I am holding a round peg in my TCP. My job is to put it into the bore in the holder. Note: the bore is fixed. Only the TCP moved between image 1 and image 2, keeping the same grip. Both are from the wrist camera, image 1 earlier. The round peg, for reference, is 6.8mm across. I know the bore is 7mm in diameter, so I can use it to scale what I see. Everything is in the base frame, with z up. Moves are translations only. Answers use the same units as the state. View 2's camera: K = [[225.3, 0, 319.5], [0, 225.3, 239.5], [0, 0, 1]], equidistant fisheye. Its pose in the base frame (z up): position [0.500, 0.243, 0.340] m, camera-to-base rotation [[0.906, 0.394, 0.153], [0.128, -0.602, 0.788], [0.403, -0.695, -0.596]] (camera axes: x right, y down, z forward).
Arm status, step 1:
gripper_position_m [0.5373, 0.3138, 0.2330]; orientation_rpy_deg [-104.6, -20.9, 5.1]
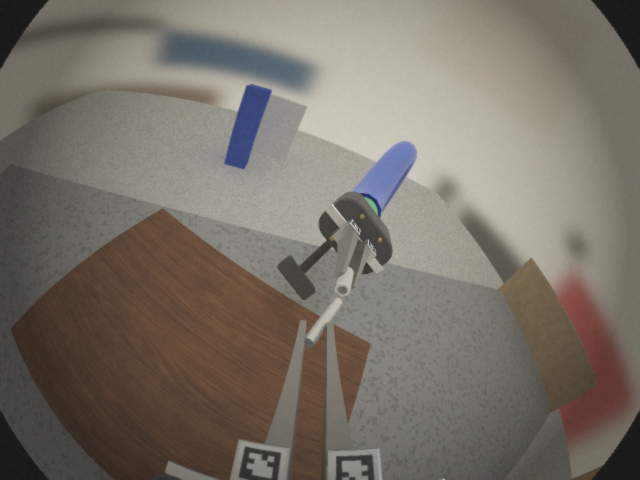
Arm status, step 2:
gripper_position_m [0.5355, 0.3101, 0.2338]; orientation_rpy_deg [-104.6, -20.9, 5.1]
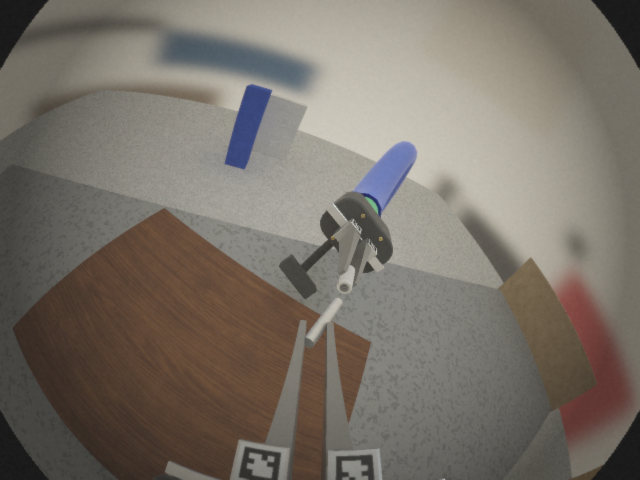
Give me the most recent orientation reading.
[-104.6, -20.9, 5.1]
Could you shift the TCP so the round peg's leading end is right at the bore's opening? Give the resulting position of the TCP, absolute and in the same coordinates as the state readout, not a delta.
[0.5412, 0.3279, 0.2304]
